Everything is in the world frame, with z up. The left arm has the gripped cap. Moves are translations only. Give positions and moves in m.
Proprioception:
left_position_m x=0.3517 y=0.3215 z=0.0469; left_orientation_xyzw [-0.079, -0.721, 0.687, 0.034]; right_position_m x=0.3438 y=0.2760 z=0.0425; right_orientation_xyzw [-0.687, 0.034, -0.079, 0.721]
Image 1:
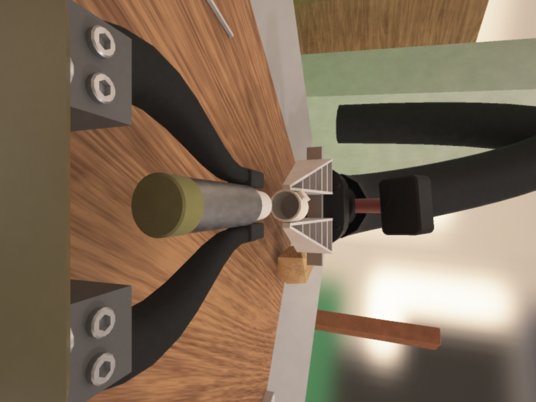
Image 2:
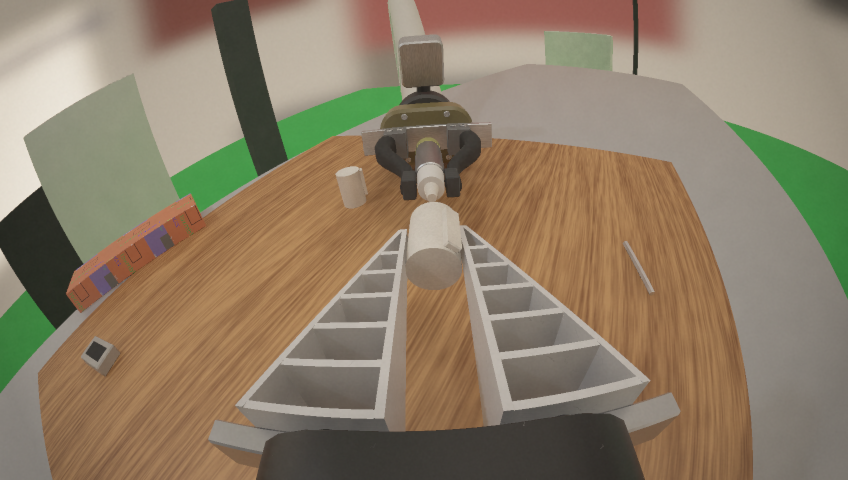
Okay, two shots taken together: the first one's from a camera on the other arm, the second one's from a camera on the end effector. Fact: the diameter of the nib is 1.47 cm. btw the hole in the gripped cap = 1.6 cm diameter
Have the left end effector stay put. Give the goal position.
x=0.3517 y=0.3215 z=0.0469
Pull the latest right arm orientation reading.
[-0.687, 0.034, -0.079, 0.721]
